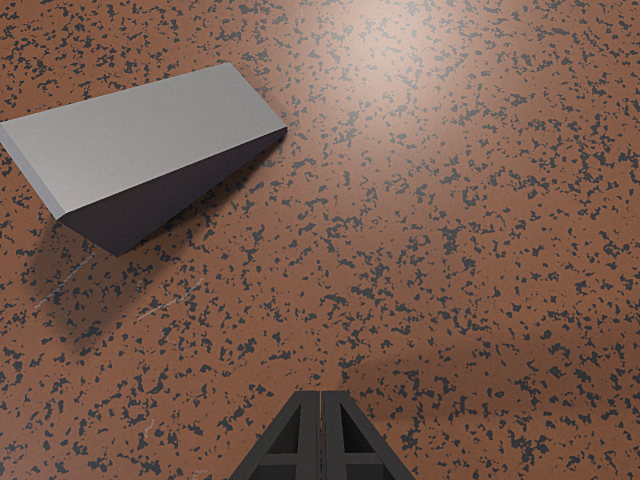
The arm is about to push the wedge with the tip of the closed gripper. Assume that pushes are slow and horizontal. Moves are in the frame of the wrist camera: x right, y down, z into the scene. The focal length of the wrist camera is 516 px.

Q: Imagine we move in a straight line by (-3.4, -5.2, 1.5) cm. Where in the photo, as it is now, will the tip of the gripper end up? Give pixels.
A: (169, 164)

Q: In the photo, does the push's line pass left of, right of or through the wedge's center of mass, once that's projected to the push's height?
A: Right of it

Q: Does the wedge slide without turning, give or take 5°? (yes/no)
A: no
